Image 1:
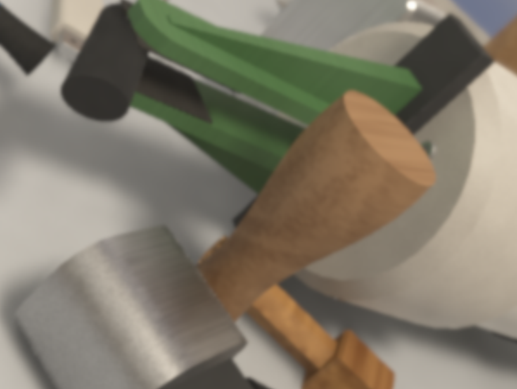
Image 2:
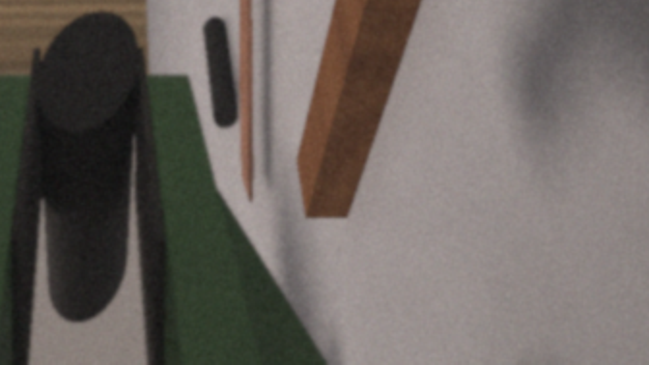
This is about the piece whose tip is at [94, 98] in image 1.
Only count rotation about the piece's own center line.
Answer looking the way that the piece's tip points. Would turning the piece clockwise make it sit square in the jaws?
No
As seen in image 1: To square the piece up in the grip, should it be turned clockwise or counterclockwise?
Clockwise
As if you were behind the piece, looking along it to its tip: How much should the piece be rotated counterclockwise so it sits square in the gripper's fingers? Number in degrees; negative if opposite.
19
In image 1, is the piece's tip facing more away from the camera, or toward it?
Toward
